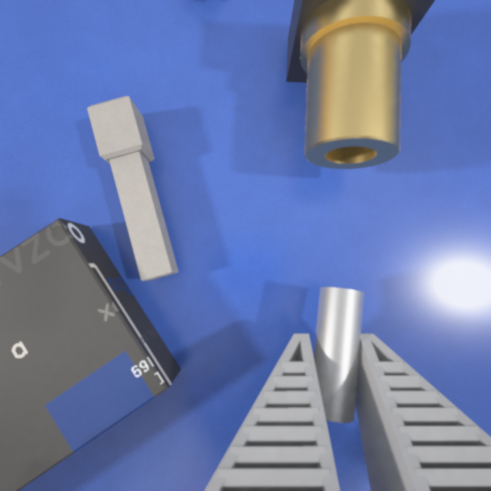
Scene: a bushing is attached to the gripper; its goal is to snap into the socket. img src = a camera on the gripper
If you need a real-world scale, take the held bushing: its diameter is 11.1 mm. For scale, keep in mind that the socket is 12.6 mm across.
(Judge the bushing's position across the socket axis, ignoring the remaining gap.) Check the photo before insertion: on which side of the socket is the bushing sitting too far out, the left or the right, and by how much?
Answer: The left, 1 mm
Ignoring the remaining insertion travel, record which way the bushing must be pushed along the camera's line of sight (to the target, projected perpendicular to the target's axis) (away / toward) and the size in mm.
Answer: Toward, 6 mm
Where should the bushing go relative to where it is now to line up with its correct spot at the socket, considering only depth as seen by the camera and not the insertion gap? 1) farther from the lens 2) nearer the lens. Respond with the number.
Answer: 2
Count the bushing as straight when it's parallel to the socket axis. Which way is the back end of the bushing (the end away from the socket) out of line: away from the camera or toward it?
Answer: Toward it
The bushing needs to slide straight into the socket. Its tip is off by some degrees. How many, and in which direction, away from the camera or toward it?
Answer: 8 degrees, away from the camera.
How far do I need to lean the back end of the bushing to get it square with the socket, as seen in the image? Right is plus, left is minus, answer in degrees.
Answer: 3°
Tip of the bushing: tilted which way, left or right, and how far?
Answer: 3° to the right
